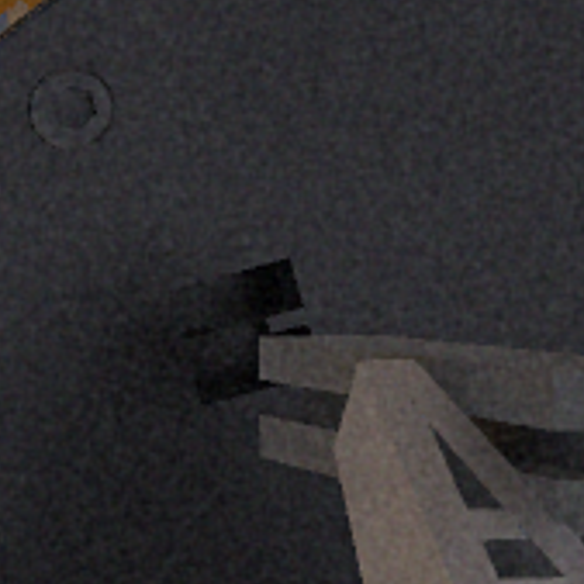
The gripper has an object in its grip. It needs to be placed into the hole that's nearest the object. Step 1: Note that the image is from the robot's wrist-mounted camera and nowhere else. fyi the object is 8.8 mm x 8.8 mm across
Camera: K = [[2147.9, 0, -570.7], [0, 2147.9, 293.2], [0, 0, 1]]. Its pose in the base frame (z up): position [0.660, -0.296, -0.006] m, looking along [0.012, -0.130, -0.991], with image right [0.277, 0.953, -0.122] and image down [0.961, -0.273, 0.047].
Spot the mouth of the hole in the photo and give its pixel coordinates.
[245, 331]

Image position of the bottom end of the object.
[320, 395]

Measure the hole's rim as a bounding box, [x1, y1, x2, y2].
[171, 260, 320, 402]

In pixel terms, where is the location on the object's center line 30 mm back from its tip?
[514, 431]

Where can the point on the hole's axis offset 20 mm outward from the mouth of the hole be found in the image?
[315, 349]

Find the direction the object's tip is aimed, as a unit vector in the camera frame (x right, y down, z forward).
[0.03, -0.02, 1.00]

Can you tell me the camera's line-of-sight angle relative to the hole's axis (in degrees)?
14°

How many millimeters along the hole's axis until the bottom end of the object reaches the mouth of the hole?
Hard to tell when looking along the axis: roughly 5 to 25 mm. A side view would settle it.

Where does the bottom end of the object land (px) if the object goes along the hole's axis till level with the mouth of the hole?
[246, 371]

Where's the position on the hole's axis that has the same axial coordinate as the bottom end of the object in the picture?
[319, 350]

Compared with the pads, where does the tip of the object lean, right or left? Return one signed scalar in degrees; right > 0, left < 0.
4

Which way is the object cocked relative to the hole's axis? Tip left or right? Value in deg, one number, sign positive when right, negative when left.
-5

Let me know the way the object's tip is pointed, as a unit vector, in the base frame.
[0.00, -0.09, -1.00]

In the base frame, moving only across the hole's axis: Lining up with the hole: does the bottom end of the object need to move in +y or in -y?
+y

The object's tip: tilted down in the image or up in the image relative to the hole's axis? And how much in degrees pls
down, 1°

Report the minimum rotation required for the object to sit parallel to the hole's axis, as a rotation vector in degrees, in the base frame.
[5, 0, 0]

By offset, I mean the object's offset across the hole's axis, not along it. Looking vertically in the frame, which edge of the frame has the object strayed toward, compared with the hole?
The bottom edge

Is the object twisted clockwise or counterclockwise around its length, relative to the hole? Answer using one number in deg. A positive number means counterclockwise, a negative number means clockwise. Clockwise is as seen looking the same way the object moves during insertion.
-15

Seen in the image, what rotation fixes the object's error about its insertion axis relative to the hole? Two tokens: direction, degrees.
anticlockwise 15

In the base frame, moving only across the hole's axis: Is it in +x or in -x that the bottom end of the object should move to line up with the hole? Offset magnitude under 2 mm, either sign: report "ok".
-x

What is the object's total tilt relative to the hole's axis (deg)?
5°
